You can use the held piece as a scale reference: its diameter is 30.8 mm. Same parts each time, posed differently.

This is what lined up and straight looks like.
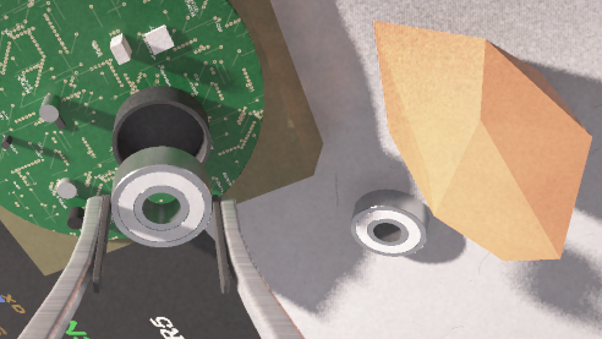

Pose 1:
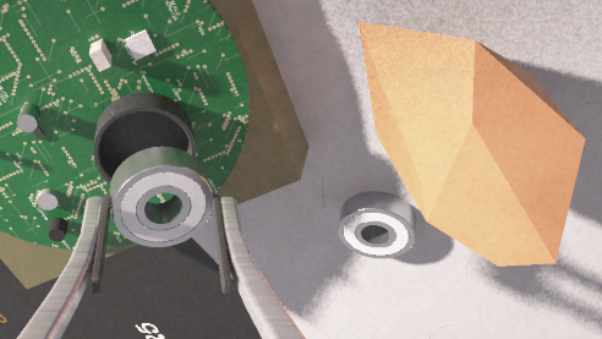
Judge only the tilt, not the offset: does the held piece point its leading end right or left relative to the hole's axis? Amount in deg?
5.9 degrees left

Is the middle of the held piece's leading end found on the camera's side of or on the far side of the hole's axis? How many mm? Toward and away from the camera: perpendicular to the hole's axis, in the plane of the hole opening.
0.9 mm to the far side

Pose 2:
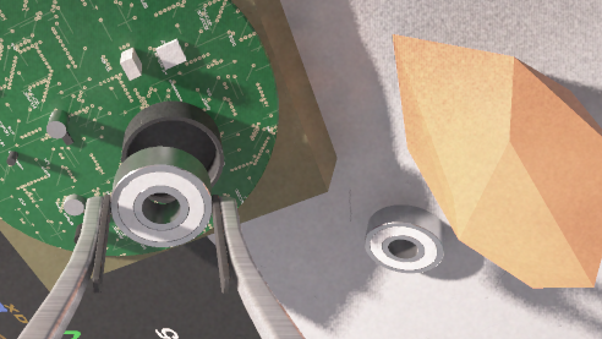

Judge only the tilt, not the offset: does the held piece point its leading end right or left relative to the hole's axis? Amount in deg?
1.9 degrees right

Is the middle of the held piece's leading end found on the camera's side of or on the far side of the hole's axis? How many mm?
1.7 mm to the camera's side

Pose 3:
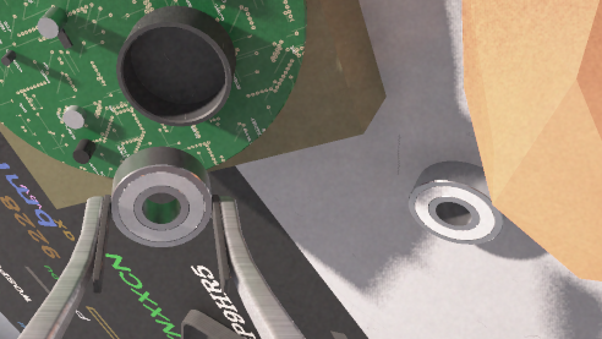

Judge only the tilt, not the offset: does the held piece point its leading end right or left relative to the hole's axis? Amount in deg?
9.9 degrees left

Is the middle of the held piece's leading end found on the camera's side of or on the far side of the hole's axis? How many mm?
30.5 mm to the far side

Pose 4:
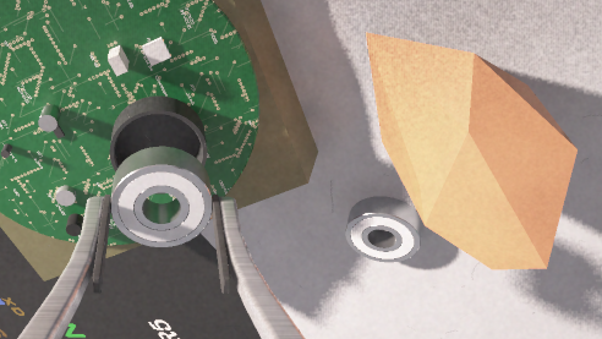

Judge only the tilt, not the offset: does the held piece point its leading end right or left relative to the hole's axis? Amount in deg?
0.0 degrees

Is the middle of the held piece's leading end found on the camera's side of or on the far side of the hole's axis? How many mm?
4.6 mm to the camera's side

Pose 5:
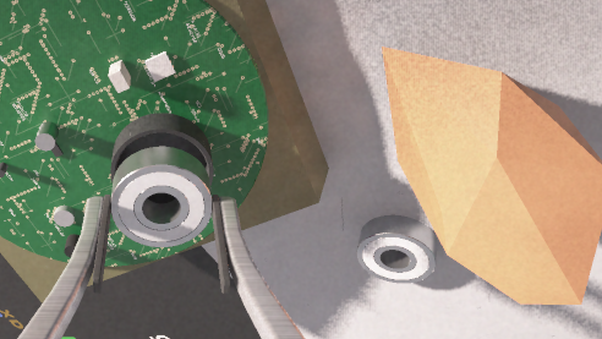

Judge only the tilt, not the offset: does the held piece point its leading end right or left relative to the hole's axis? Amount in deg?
0.0 degrees

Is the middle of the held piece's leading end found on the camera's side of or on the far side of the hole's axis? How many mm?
4.7 mm to the camera's side

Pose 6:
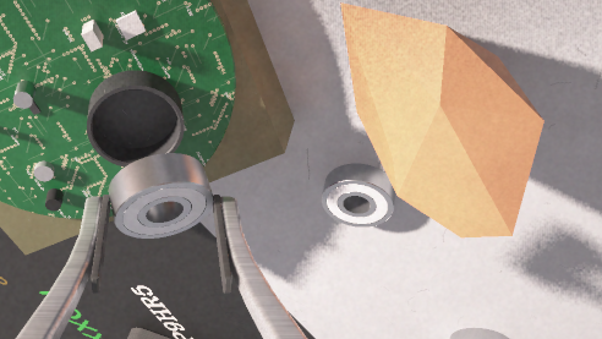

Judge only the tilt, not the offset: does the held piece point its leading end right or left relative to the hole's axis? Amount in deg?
10.2 degrees left

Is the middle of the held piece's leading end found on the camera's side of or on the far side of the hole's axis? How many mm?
1.4 mm to the camera's side
